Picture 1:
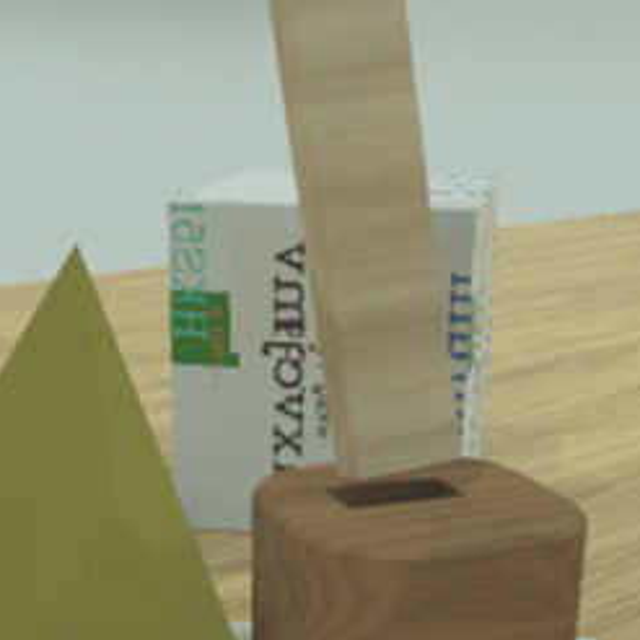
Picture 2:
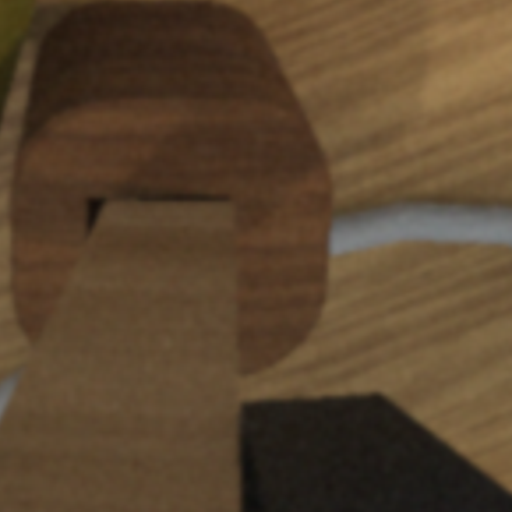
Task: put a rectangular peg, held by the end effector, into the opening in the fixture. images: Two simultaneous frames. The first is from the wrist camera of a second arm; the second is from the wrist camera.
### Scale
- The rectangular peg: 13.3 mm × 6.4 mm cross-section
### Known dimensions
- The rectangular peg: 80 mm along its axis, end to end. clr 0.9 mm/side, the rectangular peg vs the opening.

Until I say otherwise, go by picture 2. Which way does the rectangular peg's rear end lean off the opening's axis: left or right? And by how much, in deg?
Left, 5°
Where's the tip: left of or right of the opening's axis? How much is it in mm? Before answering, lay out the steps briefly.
Tip at [169, 230], opening at [157, 231]
Gap along the axis ≈ 2.7 mm
Pushed straight in, it lands at [168, 219]
Its miss has a component of 12.4 px right
Scale that way ≈ 9.34 px/mm
Offset = 12.4 / 9.34 = 1.3 mm
Answer: Right, 1.3 mm
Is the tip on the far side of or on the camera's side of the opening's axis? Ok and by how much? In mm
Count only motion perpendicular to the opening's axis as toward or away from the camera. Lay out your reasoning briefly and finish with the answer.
Picture 2: tip at [169, 230], opening at [157, 231]
Picture 1: tip at [399, 466], opening at [394, 492]
Let g be the gap along the axis, d the offset away from picture 2's camera, and s the offset to the right in picture 2
s ≈ 1.3 mm
In picture 2 it looks 0.0 mm out along the axis: 0.42 g + 0.91 d - 0.01 s = 0.0
In picture 1 it looks 3.1 mm out along the axis: 0.96 g - 0.25 d + 0.16 s = 3.1
Solving: g = 2.7 mm, d = -1.2 mm
Answer: Camera's side, 1.2 mm
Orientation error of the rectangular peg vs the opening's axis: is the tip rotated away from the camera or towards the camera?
Away
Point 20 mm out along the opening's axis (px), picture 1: [401, 322]
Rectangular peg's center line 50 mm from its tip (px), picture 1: [338, 17]
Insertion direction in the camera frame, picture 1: [-0.01, 0.92, 0.38]
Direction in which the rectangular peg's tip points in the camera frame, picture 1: [0.15, 0.96, 0.25]
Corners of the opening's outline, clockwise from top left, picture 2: [86, 197], [229, 195], [226, 263], [86, 265]
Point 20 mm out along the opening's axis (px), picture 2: [166, 319]
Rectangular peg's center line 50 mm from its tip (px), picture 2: [132, 404]
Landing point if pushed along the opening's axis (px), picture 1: [398, 488]
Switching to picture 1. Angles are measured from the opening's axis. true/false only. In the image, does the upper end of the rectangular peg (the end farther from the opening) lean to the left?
true
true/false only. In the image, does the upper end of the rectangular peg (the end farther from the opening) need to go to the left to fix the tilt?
false
